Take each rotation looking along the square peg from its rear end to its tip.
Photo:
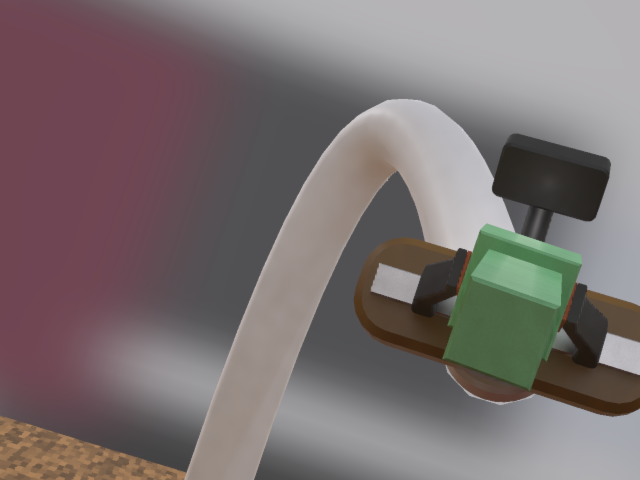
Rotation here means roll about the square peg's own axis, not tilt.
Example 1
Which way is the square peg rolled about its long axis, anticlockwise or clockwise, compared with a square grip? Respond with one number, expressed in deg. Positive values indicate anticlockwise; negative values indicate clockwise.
+3

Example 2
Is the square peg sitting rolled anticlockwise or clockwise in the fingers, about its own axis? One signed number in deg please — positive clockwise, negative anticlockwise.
-3
